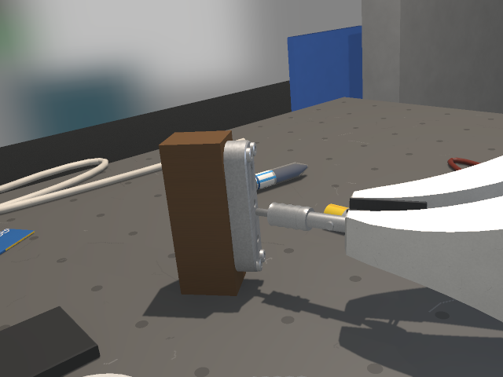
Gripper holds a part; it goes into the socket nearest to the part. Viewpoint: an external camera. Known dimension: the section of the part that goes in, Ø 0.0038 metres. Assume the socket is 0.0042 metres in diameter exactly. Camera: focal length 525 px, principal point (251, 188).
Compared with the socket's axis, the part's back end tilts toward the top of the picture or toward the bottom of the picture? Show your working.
Tip at (257, 211)
30 mm back along its center line: (311, 219)
If it were straight, that would be at (317, 211)
The difference has a component of 7.5 px toward the bottom of the picture
At about 2.08 px/mm, that's 7.5 / 2.08 = 3.6 mm
Its back end leans asin(3.6 / 30) = 7° that way, so its tip points toward the top of the picture
Answer: Down
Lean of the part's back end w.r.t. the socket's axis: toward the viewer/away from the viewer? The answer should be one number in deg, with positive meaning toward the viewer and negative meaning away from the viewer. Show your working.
If it were straight, the part would be seen about 78° from end-on
It's seen about 59° from end-on
Its back end leans 78 - 59 = 19° toward the viewer, so its tip points away from the viewer
Answer: +19
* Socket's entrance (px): (254, 203)
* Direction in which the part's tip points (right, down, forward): [-0.84, -0.10, 0.53]
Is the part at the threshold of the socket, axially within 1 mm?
Yes
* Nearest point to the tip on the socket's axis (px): (256, 203)
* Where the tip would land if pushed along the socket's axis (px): (255, 211)
